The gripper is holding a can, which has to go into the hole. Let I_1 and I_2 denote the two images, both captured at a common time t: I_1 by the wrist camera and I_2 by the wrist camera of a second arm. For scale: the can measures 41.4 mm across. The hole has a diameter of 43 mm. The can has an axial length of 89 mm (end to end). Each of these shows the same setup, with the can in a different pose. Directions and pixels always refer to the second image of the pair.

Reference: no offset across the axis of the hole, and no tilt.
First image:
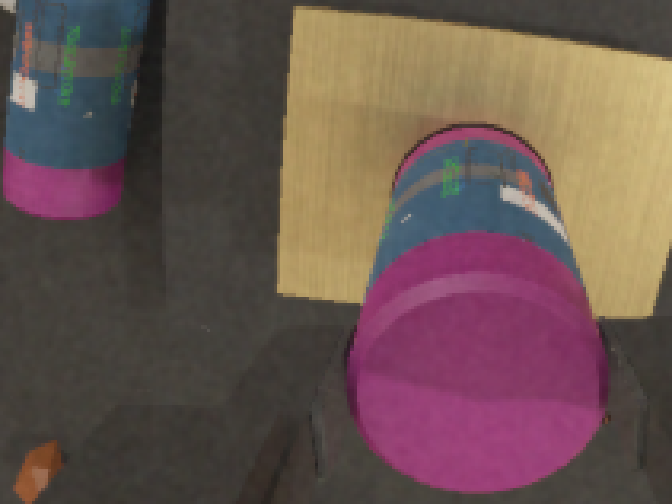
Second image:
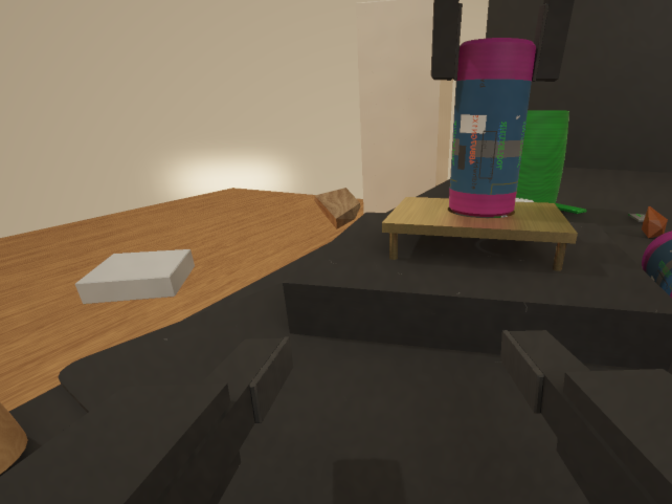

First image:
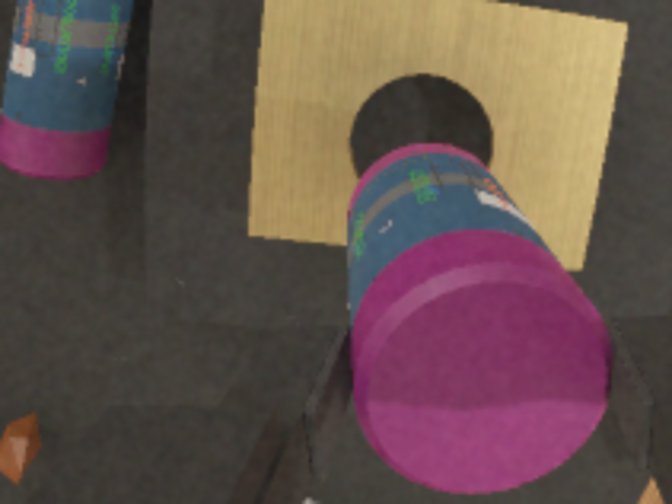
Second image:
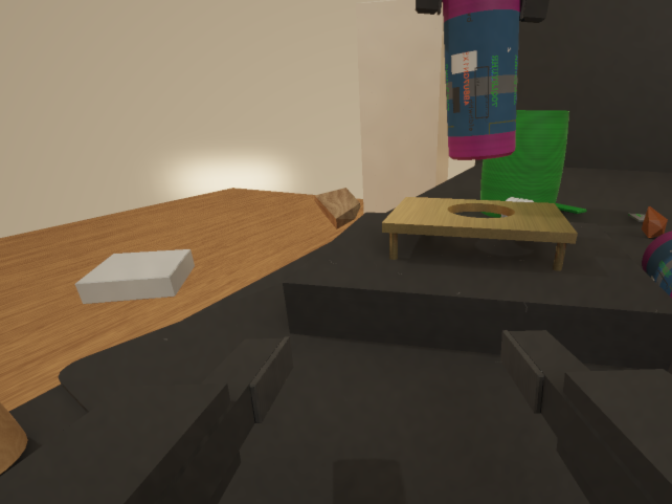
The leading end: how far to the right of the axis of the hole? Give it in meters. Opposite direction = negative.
-0.0028
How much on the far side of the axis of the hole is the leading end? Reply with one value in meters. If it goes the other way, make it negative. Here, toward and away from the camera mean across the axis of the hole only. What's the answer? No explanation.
0.0126
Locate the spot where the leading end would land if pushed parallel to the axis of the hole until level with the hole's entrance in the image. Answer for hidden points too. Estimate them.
[476, 205]
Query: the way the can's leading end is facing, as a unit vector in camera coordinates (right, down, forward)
[0.09, 0.89, 0.45]

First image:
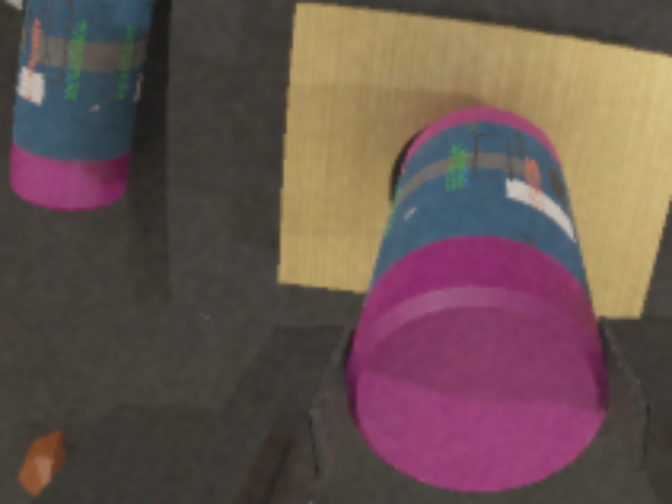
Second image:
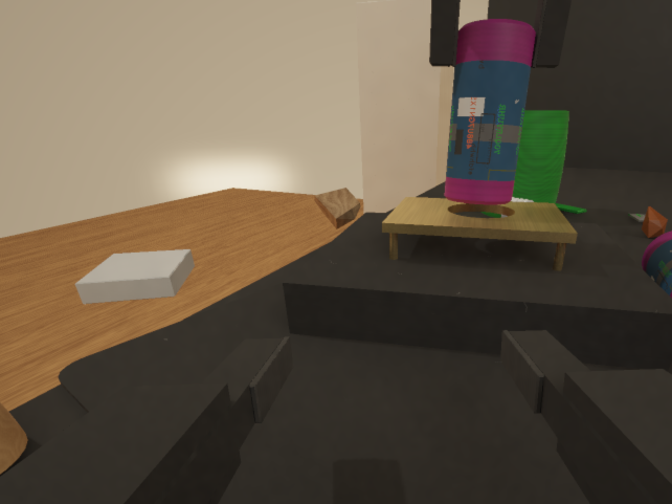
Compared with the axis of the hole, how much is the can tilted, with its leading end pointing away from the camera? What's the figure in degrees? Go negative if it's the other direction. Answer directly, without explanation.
-4.9
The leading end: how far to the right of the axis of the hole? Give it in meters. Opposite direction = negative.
-0.0028
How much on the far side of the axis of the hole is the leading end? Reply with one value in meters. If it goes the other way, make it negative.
-0.0058
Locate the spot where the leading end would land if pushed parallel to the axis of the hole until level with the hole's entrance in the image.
[476, 211]
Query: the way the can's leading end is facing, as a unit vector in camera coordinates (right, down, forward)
[-0.05, 0.92, 0.38]
